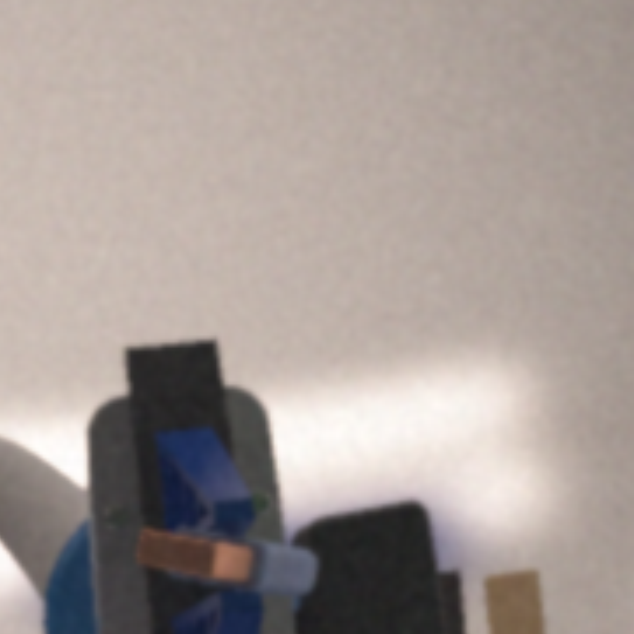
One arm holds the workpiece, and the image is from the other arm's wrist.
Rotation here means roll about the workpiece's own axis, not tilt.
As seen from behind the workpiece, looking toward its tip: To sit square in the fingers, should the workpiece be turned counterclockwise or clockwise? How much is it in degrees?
clockwise, 18°
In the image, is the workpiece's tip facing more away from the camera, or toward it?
toward
